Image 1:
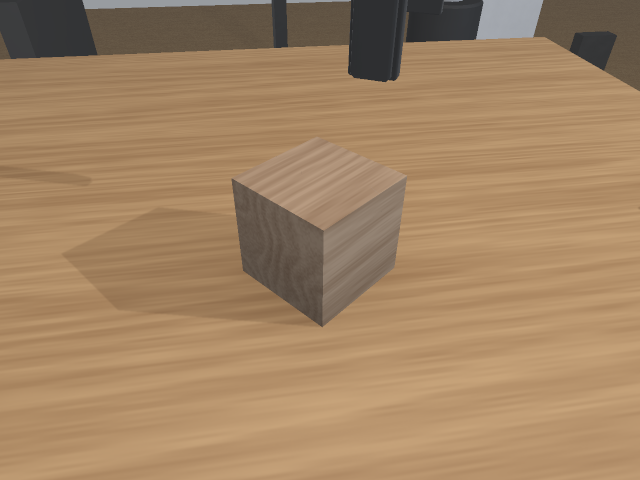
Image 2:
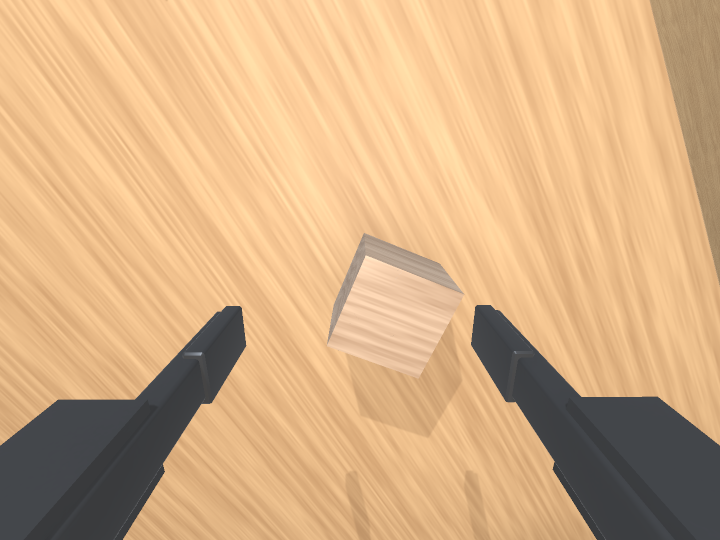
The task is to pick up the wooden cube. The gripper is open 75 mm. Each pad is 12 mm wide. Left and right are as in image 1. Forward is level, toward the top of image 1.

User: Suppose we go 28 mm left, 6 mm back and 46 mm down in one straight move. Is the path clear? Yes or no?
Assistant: Yes
